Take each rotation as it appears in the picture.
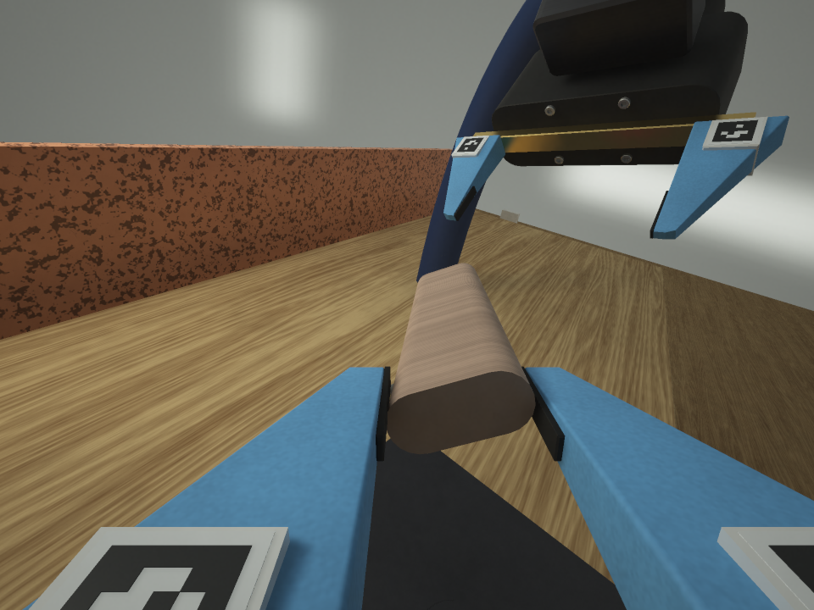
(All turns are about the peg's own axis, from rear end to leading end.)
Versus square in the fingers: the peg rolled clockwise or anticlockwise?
anticlockwise
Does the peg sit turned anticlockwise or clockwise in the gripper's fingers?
anticlockwise
